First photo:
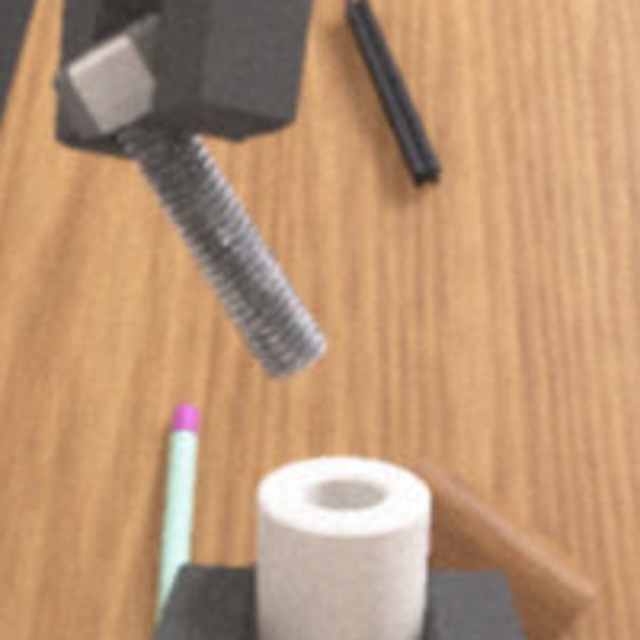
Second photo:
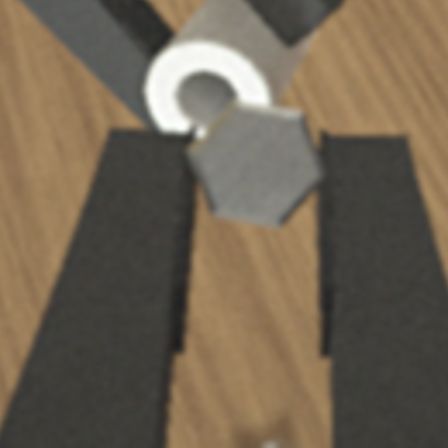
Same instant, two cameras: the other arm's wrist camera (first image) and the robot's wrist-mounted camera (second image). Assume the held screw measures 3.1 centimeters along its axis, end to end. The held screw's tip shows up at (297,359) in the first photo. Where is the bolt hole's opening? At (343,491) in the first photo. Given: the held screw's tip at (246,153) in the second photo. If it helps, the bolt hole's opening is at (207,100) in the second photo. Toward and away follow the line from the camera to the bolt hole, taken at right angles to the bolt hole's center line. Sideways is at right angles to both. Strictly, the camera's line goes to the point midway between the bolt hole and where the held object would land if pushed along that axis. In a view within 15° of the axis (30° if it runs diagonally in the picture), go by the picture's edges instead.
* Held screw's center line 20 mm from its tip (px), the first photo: (173,160)
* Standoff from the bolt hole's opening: 10 mm
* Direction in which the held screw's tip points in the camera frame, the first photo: [0.48, 0.85, 0.20]

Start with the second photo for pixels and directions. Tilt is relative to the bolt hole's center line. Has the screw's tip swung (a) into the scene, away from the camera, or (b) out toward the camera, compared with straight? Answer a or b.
a

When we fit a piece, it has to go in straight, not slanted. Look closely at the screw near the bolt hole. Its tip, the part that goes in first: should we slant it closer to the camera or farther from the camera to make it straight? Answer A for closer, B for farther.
A
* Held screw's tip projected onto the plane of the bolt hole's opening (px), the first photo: (296,462)
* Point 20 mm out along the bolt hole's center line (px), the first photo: (349,256)
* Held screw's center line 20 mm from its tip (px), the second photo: (253,159)
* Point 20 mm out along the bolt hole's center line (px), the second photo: (148,187)
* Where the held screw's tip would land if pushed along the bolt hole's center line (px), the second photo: (268,112)
